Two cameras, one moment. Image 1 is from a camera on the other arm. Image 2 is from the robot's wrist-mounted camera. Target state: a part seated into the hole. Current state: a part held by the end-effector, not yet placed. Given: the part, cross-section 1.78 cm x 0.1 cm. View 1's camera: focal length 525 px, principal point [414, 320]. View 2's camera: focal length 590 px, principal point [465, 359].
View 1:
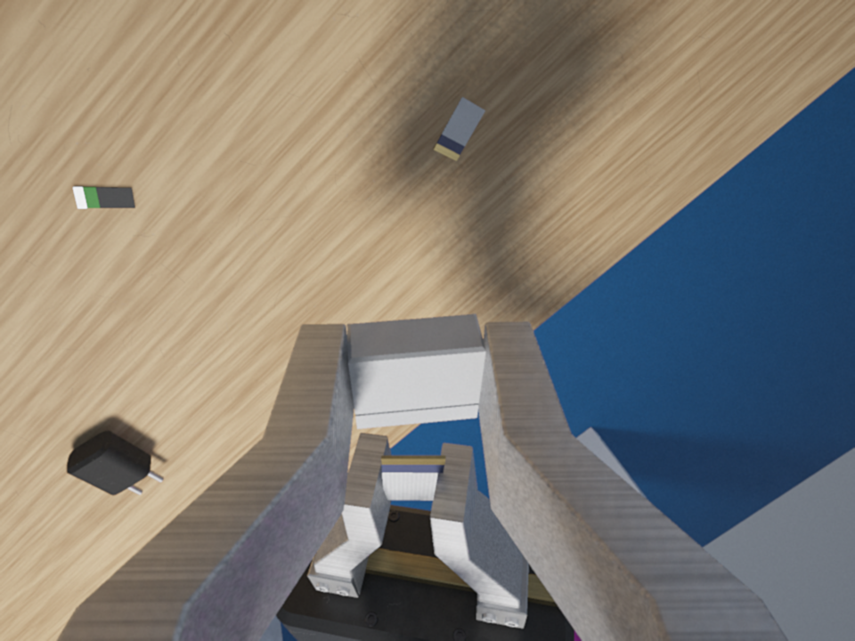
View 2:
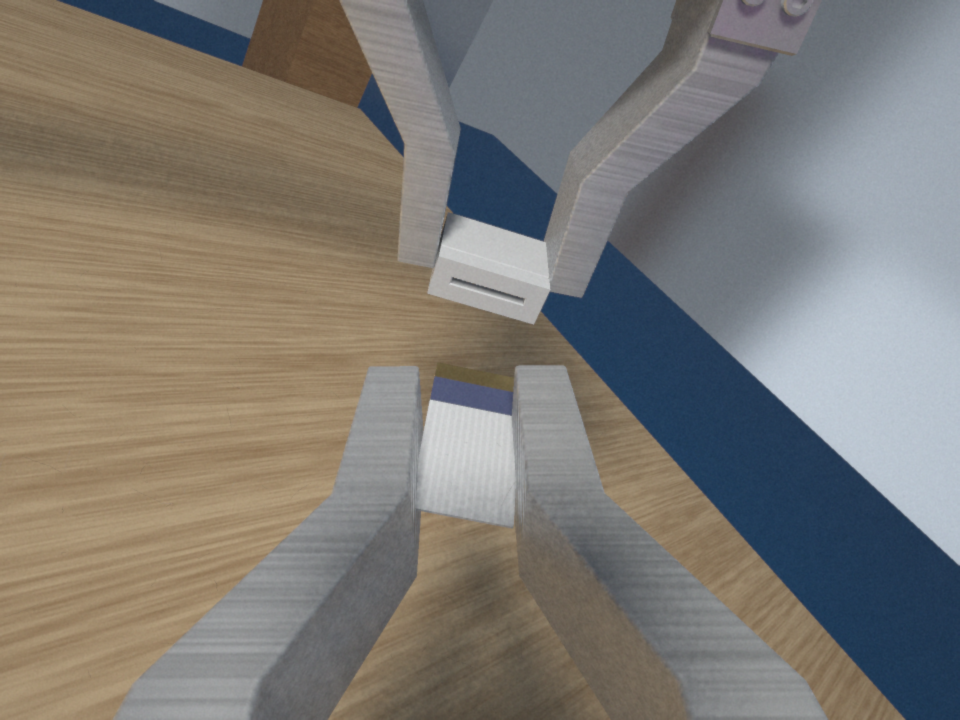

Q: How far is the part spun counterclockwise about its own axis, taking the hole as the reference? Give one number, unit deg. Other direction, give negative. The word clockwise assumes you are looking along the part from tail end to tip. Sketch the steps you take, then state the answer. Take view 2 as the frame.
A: Across its tip, its midline runs from [437, 363] to [521, 381]
Matched to the hole, that would run from [438, 360] to [520, 383]
So it's rolled about 6° counterclockwise
Answer: 6
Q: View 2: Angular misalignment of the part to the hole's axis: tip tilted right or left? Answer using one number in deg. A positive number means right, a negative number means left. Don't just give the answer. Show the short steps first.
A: Tip at [479, 372]
30 mm back along its center line: [463, 499]
If it were straight, that would be at [470, 489]
The difference has a component of 6.7 px left
At about 5.93 px/mm, that's 6.7 / 5.93 = 1.1 mm
Its tail end leans asin(1.1 / 30) = 2° that way, so its tip points right
Answer: 2
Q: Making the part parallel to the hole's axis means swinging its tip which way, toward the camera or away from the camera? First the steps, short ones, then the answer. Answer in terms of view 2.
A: If it were straight, the part would be seen about 41° from end-on
It's seen about 47° from end-on
Its tail end leans 47 - 41 = 6° away from the camera, so its tip points toward the camera
Answer: Away
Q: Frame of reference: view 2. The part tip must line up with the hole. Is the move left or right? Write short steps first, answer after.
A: Tip at [479, 372], hole at [488, 291]
Gap along the axis ≈ 27.9 mm
Pushed straight in, it lands at [485, 297]
Its miss has a component of 2.6 px left
Scale that way ≈ 4.14 px/mm
Offset = 2.6 / 4.14 = 0.6 mm
Answer: Right
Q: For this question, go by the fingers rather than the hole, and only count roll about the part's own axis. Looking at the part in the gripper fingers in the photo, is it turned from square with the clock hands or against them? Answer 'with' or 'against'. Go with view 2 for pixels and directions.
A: with
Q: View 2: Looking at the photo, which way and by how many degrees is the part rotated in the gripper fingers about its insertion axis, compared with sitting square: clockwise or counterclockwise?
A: clockwise, 10°
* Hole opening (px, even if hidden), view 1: [414, 403]
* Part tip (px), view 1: [413, 457]
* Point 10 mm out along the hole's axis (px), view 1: [414, 427]
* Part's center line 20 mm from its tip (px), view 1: [412, 483]
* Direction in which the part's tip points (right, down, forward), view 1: [0.02, -0.62, -0.79]
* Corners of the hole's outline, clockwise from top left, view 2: [452, 277], [525, 299], [522, 304], [450, 283]
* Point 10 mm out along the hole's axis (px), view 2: [486, 315]
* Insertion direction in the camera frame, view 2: [0.07, -0.63, 0.77]
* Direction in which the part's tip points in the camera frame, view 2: [0.11, -0.71, 0.70]
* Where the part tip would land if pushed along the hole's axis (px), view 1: [413, 397]
